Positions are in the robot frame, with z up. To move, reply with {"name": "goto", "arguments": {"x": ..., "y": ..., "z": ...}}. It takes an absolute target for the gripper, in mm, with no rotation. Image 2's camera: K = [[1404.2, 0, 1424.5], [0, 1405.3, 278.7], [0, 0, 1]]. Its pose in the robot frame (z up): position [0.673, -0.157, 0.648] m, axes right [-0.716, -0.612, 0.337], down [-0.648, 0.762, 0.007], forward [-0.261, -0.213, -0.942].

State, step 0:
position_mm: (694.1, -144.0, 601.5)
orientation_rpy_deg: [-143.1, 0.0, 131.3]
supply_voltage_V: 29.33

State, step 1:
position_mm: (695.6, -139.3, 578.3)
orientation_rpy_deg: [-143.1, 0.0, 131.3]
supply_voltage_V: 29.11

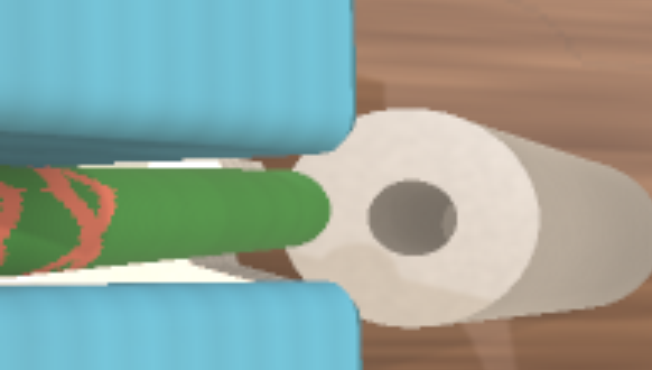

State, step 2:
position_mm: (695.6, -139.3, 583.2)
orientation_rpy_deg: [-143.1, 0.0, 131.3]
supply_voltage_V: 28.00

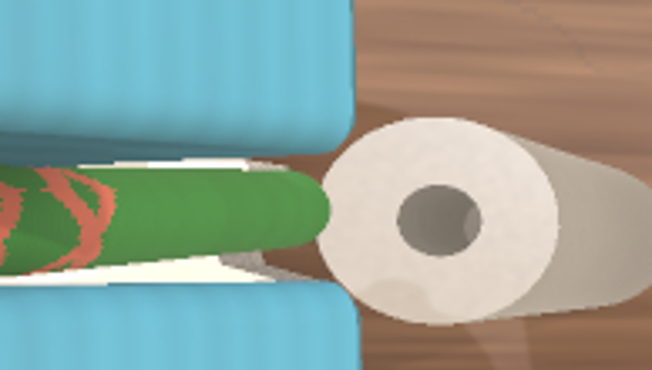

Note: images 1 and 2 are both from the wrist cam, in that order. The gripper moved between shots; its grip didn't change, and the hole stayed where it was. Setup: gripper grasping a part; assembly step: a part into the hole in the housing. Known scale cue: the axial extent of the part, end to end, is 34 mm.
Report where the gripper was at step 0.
(694.1, -144.0, 601.5)

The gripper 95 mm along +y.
{"name": "goto", "arguments": {"x": 695.6, "y": -44.3, "z": 583.2}}

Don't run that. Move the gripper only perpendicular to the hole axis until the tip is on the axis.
{"name": "goto", "arguments": {"x": 693.0, "y": -141.3, "z": 583.2}}
